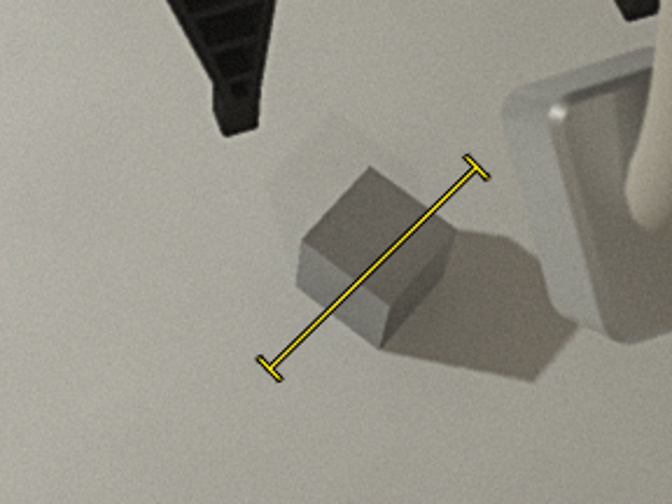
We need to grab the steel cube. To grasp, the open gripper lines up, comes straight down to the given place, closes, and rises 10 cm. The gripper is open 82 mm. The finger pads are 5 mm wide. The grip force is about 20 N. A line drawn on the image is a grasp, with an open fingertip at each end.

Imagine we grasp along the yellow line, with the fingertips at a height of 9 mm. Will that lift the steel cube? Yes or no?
Yes
